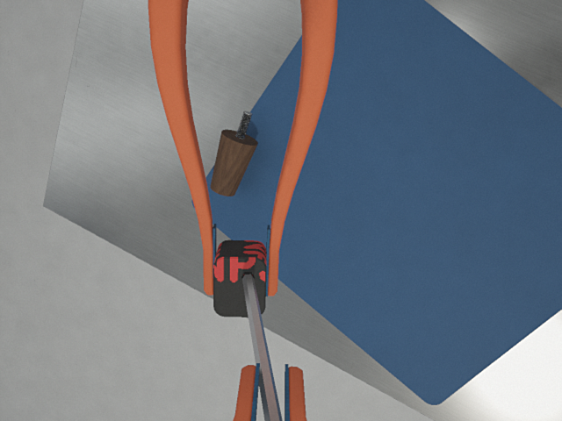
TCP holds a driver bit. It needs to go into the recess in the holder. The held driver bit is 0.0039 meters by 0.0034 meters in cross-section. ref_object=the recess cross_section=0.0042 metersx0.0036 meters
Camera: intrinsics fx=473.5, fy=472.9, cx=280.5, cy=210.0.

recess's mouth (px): [248, 277]
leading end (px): [247, 278]
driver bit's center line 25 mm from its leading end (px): [255, 322]
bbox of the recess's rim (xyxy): [242, 272, 253, 282]
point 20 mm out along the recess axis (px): [246, 306]
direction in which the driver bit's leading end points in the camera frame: [-0.16, -0.38, 0.91]
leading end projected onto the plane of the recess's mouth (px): [248, 277]
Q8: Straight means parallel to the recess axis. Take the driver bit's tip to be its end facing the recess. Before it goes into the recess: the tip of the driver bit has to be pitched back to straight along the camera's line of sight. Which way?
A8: Away from the lens
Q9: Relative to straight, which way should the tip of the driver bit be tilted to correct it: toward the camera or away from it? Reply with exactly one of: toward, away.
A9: away
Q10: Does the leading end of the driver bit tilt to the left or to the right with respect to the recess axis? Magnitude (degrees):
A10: 7° left
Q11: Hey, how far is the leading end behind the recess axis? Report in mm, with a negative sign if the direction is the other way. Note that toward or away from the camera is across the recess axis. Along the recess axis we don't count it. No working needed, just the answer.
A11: 0.1
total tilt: 8°
